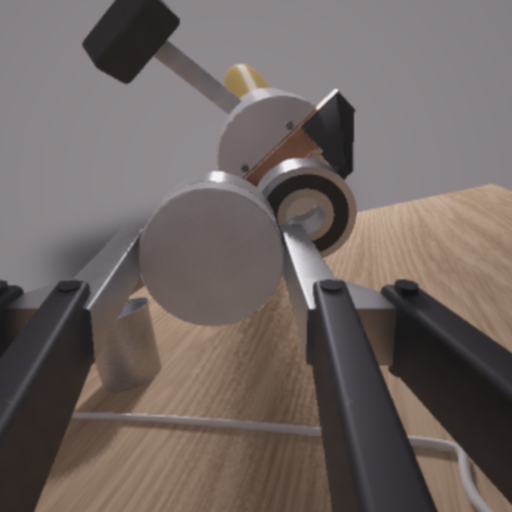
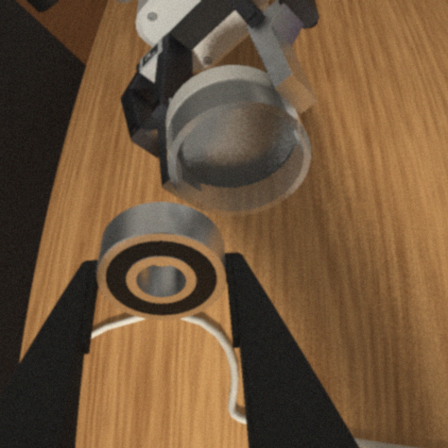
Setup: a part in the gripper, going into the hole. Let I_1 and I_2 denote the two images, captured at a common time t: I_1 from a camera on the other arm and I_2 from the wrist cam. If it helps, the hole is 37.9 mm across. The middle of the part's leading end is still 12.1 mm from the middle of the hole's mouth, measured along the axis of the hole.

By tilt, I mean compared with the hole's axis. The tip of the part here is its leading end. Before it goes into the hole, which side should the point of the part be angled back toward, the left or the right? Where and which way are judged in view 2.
It should be angled back toward the left.

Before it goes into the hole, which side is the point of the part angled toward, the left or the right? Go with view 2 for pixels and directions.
It's angled toward the right.

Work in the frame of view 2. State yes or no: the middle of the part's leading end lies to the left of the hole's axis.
yes

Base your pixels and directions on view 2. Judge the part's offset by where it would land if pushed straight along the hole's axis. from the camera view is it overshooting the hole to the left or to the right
to the left

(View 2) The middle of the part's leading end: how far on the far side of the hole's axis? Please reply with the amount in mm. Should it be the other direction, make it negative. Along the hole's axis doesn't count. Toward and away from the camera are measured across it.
19.8

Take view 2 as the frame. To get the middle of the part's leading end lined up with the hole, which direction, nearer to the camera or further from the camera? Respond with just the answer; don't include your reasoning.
nearer

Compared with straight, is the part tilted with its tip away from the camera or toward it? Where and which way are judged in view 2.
It's tilted with its tip away from the camera.

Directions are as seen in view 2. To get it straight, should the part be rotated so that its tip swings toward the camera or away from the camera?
Toward the camera
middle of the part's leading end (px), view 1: [305, 215]
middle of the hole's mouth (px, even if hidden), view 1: [214, 233]
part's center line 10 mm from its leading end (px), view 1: [301, 206]
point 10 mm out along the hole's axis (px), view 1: [216, 223]
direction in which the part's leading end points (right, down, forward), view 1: [-0.01, 0.29, -0.96]
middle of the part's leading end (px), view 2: [162, 250]
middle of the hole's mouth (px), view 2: [240, 164]
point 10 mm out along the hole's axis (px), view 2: [245, 185]
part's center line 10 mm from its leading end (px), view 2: [161, 274]
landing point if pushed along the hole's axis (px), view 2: [161, 222]
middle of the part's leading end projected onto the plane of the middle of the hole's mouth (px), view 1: [311, 226]

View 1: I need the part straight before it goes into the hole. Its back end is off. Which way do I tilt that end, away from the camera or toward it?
Away from the camera.

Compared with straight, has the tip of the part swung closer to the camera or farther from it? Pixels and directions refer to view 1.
farther

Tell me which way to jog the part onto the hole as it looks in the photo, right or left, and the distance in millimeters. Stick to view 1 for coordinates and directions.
Left, 32.6 millimeters

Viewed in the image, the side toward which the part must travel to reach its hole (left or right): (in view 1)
Left
